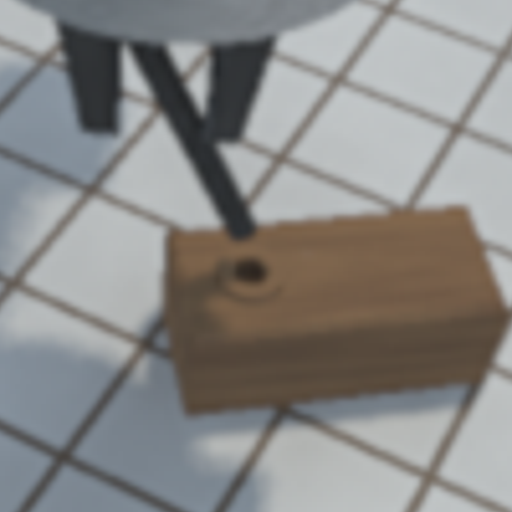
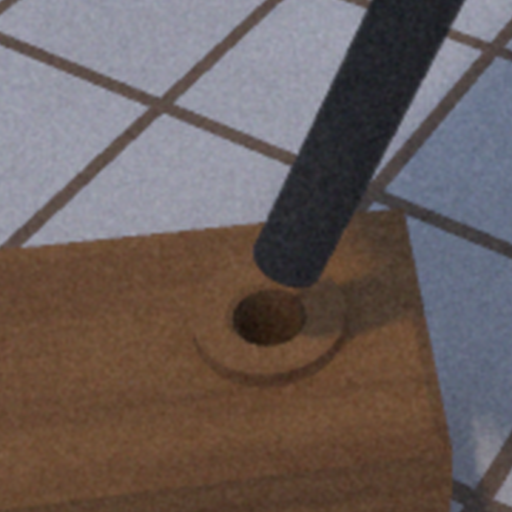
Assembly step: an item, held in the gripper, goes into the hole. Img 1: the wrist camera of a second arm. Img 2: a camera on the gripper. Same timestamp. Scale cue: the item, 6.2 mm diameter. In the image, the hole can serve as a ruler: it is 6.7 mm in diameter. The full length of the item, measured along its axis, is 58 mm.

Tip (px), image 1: (242, 228)
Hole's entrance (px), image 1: (250, 269)
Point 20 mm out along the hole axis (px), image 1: (260, 198)
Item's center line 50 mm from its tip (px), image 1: (150, 54)
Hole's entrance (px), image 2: (269, 312)
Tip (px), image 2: (287, 260)
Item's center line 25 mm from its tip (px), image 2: (402, 31)
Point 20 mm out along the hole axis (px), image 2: (253, 148)
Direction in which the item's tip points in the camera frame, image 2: [-0.39, 0.74, 0.55]
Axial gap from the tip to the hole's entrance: 9.3 mm
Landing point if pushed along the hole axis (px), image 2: (293, 332)
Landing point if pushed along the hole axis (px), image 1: (238, 261)
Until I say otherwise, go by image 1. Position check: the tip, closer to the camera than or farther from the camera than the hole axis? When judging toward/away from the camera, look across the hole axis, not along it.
Farther
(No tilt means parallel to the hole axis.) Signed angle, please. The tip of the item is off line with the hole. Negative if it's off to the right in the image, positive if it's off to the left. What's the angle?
-21.6°
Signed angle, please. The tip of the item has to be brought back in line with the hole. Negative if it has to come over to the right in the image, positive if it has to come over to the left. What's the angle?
21.6°
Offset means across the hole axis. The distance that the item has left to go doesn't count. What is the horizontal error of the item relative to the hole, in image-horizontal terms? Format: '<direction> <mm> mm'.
left 2.6 mm
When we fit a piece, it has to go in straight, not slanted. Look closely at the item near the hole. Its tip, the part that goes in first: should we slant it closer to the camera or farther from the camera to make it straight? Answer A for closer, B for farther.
A
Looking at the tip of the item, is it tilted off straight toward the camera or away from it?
Away
